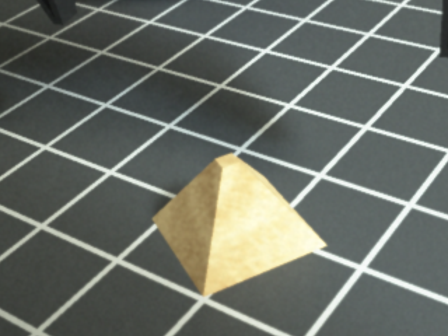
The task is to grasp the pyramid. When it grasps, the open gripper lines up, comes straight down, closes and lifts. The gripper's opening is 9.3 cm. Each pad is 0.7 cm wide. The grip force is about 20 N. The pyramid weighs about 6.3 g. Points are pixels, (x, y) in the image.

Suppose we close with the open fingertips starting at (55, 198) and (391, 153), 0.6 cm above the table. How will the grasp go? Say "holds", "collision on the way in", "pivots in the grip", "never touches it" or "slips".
slips
